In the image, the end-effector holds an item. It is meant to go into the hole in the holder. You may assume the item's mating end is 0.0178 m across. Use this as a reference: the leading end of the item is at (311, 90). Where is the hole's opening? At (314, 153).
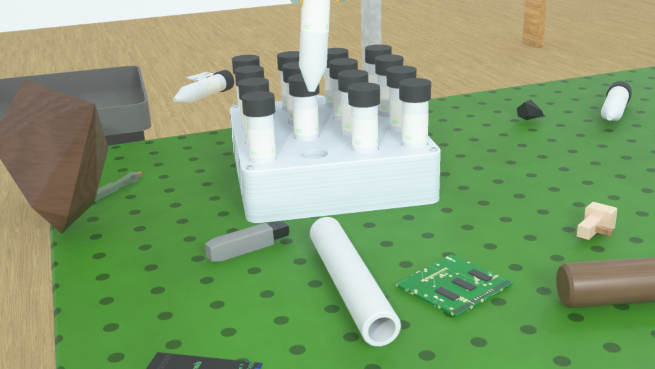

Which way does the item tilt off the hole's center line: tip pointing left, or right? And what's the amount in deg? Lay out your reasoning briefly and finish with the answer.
Tip at (311, 90)
50 mm back along its center line: (315, 12)
If it were straight, that would be at (307, 13)
The difference has a component of 7.6 px right
At about 1.6 px/mm, that's 7.6 / 1.6 = 4.7 mm
Its tail end leans asin(4.7 / 50) = 5° that way, so its tip points left
Answer: 5° left

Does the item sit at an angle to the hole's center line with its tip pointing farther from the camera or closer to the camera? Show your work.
If it were straight, the item would be seen about 74° from end-on
It's seen about 78° from end-on
Its tail end leans 78 - 74 = 4° farther from the camera, so its tip points closer to the camera
Answer: Closer

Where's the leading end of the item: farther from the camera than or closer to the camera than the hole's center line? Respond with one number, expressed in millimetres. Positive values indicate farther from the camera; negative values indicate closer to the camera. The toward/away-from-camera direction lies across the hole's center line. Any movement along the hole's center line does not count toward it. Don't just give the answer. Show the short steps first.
Tip at (311, 90), hole at (314, 153)
Gap along the axis ≈ 45.0 mm
Pushed straight in, it lands at (314, 155)
Its miss has a component of 1.7 px closer to the camera
Scale that way ≈ 0.53 px/mm
Offset = 1.7 / 0.53 = 3.2 mm
Answer: -3.2

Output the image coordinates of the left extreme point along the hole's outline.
(300, 154)

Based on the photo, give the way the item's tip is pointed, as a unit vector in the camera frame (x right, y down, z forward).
[-0.06, 0.94, 0.33]

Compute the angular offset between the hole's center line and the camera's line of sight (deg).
69
